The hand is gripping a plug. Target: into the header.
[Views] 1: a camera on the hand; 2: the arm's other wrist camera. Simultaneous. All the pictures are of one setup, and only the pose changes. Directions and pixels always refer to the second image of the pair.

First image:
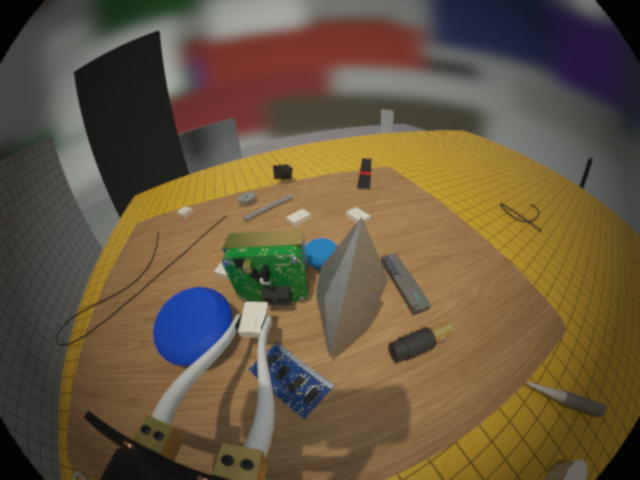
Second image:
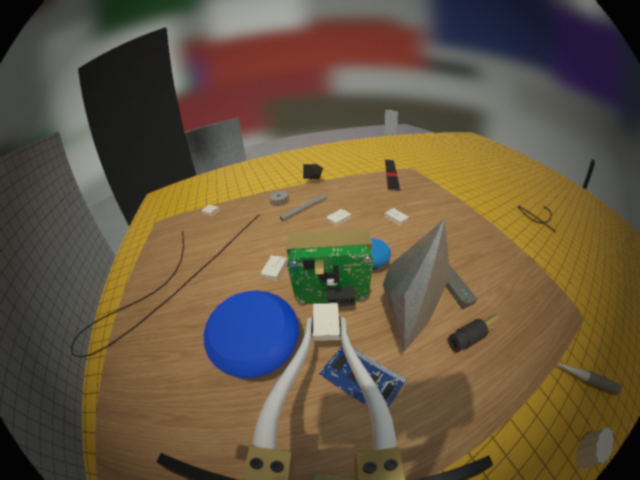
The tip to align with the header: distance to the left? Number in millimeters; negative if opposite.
-13.0
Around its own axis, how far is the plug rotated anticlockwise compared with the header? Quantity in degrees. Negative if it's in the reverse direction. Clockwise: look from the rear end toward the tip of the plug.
-2
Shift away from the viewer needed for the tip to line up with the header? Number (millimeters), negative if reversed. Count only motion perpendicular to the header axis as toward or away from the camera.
7.6
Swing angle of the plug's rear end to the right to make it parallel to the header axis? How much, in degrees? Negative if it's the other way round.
0
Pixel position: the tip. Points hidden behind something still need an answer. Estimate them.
(325, 306)

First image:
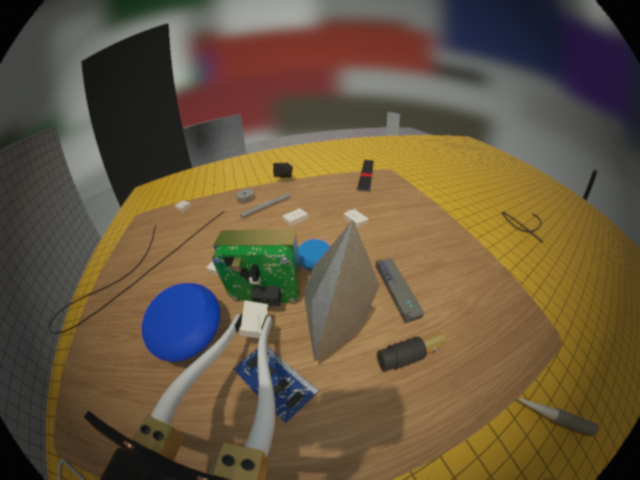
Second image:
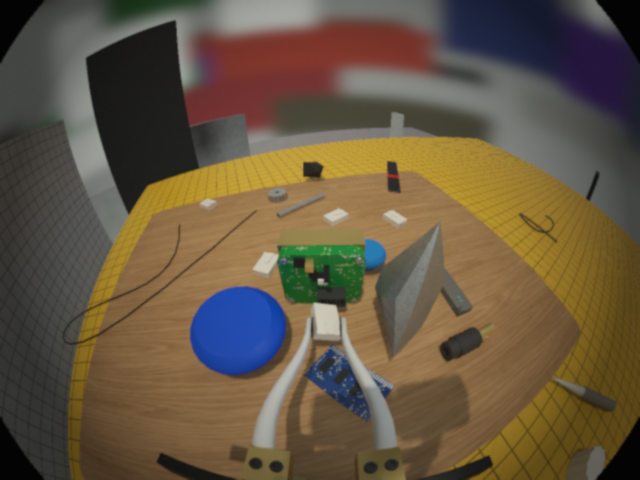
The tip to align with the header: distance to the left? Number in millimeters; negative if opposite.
-6.6
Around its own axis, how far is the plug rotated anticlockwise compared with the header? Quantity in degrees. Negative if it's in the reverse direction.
-22
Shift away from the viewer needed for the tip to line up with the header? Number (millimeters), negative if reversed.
2.8
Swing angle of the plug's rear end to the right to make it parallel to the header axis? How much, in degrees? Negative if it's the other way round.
-8
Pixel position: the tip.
(323, 306)
